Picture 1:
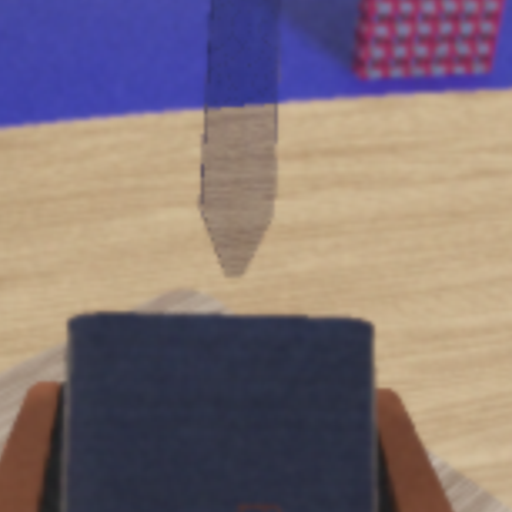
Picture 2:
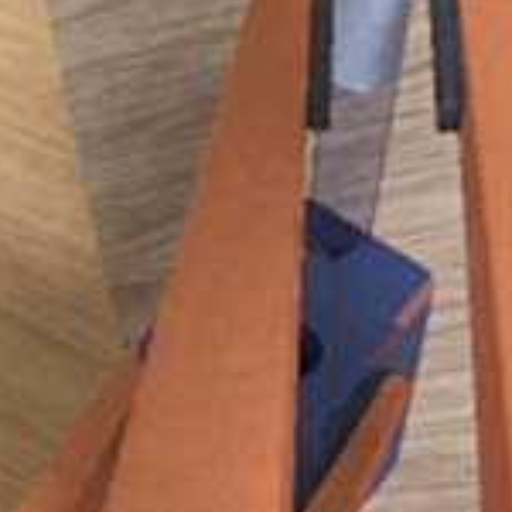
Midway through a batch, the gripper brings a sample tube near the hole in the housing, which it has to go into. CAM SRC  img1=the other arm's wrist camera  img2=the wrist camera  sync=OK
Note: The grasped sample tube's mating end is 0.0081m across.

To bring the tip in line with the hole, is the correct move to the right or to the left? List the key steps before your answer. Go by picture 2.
Tip at [336, 252], hole at [289, 350]
Gap along the axis ≈ 10.3 mm
Pushed straight in, it lands at [333, 293]
Its miss has a component of 41.6 px to the right
Scale that way ≈ 7.59 px/mm
Offset = 41.6 / 7.59 = 5.5 mm
=> left
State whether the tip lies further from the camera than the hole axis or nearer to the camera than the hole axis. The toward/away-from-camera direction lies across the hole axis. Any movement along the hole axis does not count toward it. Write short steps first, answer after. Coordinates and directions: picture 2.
Picture 2: tip at [336, 252], hole at [289, 350]
Picture 1: tip at [234, 275], hole at [249, 350]
Let g be the gap along the axis, d the offset away from picture 2's camera, and s the offset to the right in picture 2
s ≈ 5.5 mm
In picture 2 it looks 12.8 mm out along the axis: 0.47 g + 0.88 d - 0.03 s = 12.8
In picture 1 it looks 7.9 mm out along the axis: 0.98 g - 0.16 d - 0.13 s = 7.9
Solving: g = 10.3 mm, d = 9.2 mm
=> further
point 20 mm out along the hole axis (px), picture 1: [249, 151]
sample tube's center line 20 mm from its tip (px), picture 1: [241, 103]
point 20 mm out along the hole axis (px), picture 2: [290, 271]
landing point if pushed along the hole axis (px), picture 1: [233, 372]
